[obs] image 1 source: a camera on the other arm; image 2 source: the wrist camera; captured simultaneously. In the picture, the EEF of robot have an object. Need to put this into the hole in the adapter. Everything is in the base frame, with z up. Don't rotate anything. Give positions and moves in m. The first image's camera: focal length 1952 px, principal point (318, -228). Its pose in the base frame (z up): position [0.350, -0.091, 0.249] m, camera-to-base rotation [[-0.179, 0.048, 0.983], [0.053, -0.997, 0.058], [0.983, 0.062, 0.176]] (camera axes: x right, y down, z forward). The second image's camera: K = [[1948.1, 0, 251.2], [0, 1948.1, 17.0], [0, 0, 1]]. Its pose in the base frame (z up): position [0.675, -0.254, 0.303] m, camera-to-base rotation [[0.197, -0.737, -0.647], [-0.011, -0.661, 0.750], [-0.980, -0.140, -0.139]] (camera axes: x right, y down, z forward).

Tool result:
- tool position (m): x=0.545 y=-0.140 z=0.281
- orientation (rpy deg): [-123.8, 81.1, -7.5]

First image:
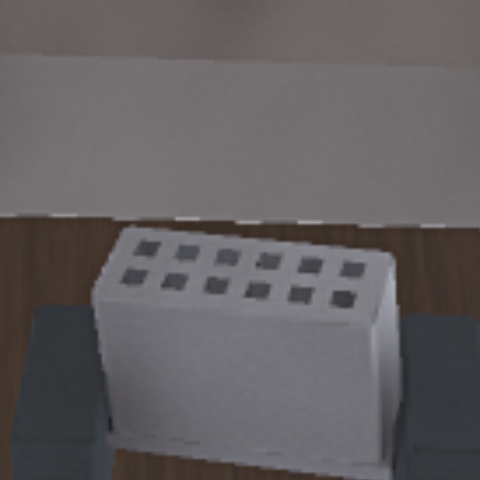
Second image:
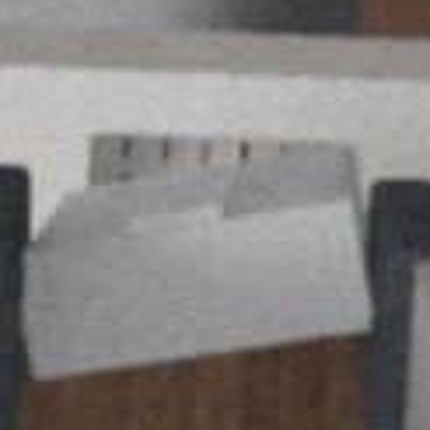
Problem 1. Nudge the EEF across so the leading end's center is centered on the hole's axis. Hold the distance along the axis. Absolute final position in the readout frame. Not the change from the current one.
x=0.542 y=-0.142 z=0.280

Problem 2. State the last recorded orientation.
[-123.8, 81.1, -7.5]
